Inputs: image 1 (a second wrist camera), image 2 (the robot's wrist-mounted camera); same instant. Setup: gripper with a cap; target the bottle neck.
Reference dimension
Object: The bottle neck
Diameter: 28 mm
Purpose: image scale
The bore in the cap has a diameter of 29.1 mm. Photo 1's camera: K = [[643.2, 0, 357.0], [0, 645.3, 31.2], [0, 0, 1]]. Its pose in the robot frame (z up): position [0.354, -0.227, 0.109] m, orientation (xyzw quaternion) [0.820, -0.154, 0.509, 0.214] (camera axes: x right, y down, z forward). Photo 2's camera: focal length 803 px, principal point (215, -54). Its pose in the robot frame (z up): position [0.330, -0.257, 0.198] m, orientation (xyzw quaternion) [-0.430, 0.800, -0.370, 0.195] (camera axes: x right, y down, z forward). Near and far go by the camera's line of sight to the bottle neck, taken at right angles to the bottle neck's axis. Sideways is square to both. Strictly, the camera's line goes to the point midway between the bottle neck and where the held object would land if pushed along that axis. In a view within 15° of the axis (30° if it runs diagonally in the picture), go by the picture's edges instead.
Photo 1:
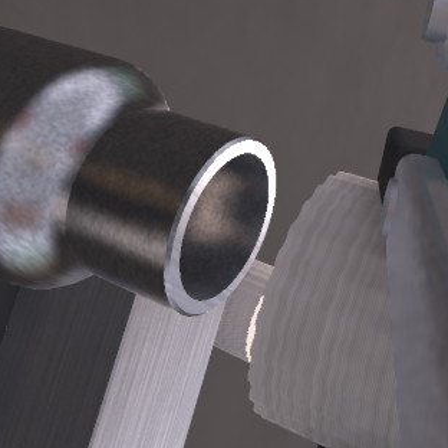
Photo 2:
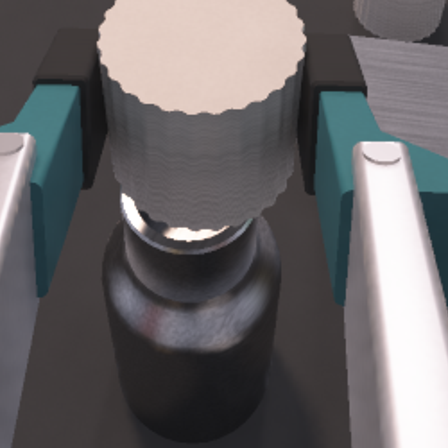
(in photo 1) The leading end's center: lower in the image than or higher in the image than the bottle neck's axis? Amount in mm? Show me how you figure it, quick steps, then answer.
Leading end at (312, 288), bottle neck at (228, 225)
Gap along the axis ≈ 17.3 mm
Pushed straight on, it lands at (211, 248)
Its miss has a component of 27.4 px toward the bottom of the picture
Scale that way ≈ 6.98 px/mm
Offset = 27.4 / 6.98 = 3.9 mm
Answer: lower, 3.9 mm
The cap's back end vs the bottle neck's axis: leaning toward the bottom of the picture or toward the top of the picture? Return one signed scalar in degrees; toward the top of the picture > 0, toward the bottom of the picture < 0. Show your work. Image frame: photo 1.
Leading end at (312, 288)
10 mm back along its center line: (378, 312)
If it were straight, that would be at (377, 314)
The difference has a component of 1.7 px toward the top of the picture
At about 8.03 px/mm, that's 1.7 / 8.03 = 0.2 mm
Its back end leans asin(0.2 / 10) = 1° that way, so its leading end points toward the bottom of the picture
Answer: 1
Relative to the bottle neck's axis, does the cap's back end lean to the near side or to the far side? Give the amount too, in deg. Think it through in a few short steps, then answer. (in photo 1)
Leading end at (312, 288)
10 mm back along its center line: (378, 312)
If it were straight, that would be at (377, 314)
The difference has a component of 0.7 px to the far side
At about 1.93 px/mm, that's 0.7 / 1.93 = 0.4 mm
Its back end leans asin(0.4 / 10) = 2° that way, so its leading end points to the near side
Answer: far side, 2°
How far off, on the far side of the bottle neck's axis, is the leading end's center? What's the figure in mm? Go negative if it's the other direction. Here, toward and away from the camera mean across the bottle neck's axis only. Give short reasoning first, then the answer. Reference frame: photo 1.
Photo 1: leading end at (312, 288), bottle neck at (228, 225)
Photo 2: leading end at (203, 150), bottle neck at (189, 187)
Let g be the gap along the axis, d the offset away from photo 1's camera, and s the offset downward in photo 1
s ≈ 3.9 mm
In photo 1 it looks 14.1 mm out along the axis: 0.88 g + 0.48 d - 0.01 s = 14.1
In photo 2 it looks 6.4 mm out along the axis: 0.54 g + 0.76 d - 0.35 s = 6.4
Solving: g = 17.1 mm, d = -2.0 mm
Answer: -2.0
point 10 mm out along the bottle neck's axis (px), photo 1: (283, 246)
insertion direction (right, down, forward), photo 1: [-0.90, -0.19, 0.39]
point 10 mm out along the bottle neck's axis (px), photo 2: (189, 157)
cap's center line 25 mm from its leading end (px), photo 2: (202, 53)
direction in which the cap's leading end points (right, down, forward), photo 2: [0.00, 0.79, 0.62]
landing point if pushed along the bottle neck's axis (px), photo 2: (203, 202)
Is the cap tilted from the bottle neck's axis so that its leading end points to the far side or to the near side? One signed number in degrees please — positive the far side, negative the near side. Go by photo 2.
-2
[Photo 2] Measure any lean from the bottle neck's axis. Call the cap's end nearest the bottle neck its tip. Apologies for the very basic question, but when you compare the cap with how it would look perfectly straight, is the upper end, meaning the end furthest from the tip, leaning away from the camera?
Yes
